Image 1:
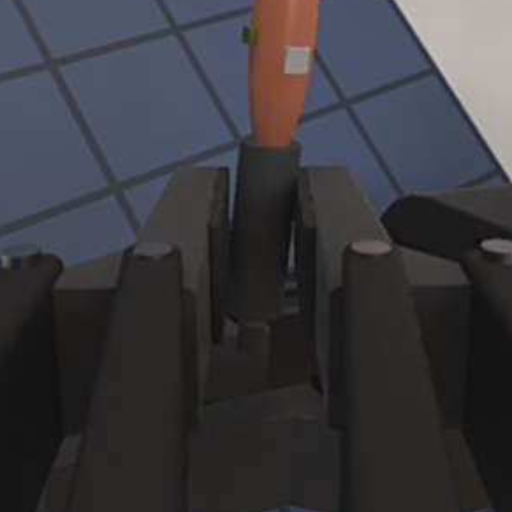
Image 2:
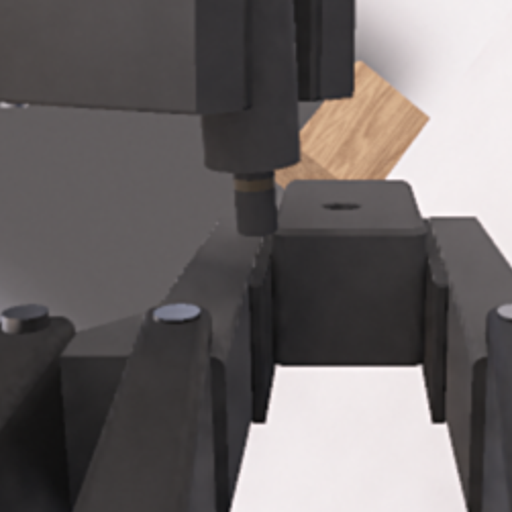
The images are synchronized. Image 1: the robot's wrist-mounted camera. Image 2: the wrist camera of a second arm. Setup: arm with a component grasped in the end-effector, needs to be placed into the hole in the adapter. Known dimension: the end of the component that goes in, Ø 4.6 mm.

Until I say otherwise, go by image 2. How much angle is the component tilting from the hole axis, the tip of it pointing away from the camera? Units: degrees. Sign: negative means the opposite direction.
+4
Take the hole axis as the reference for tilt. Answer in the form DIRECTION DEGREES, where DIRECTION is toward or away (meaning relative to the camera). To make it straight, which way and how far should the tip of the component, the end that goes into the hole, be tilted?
toward 4
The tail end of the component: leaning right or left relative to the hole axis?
Left
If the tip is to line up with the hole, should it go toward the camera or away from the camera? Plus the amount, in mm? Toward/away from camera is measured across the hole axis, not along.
Away, 29.9 mm
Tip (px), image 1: (248, 348)
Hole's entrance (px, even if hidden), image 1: (68, 380)
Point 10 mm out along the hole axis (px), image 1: (66, 327)
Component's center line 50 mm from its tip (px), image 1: (278, 73)
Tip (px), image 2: (257, 230)
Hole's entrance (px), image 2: (341, 206)
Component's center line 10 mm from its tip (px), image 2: (251, 143)
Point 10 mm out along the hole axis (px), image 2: (341, 136)
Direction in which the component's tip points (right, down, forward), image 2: [0.04, 0.96, 0.28]
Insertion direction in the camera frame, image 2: [0.00, 0.98, 0.21]
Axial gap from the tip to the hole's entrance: 3.5 mm
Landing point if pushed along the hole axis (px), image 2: (258, 261)
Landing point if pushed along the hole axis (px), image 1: (248, 366)
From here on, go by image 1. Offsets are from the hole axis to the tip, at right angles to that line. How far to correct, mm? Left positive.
31.5 mm
